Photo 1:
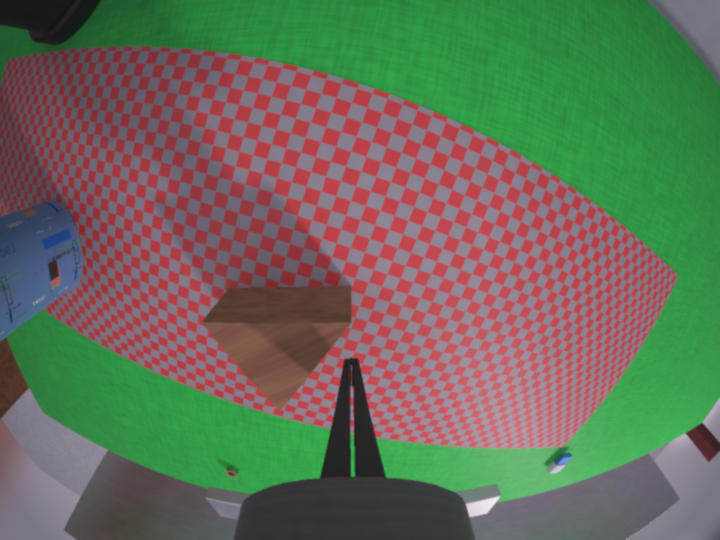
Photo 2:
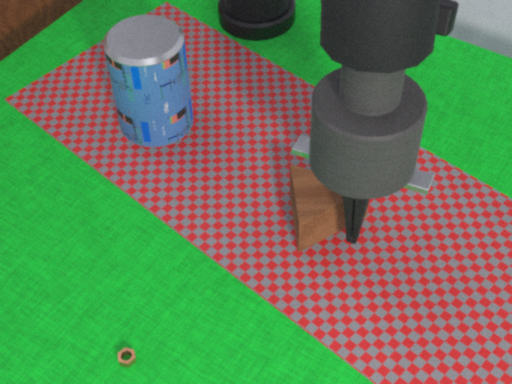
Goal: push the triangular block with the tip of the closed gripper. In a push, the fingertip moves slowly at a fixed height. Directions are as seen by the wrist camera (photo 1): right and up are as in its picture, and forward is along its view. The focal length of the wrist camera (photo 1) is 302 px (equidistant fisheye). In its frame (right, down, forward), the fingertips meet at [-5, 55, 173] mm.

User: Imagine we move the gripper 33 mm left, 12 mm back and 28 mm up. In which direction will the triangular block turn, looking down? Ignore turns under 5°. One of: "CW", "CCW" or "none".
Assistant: CCW

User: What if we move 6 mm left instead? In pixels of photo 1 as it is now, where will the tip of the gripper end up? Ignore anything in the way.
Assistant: [341, 362]

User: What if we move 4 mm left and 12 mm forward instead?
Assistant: [344, 356]
